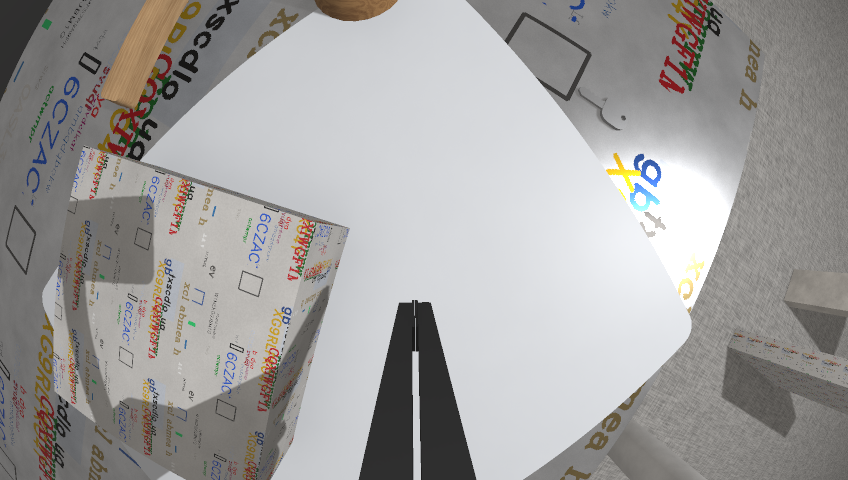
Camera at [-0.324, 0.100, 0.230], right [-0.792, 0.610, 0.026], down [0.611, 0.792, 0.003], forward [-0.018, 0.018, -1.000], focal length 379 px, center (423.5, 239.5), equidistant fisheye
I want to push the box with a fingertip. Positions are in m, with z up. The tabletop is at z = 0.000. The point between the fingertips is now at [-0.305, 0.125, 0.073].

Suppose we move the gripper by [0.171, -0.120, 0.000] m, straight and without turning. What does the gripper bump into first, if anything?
The box
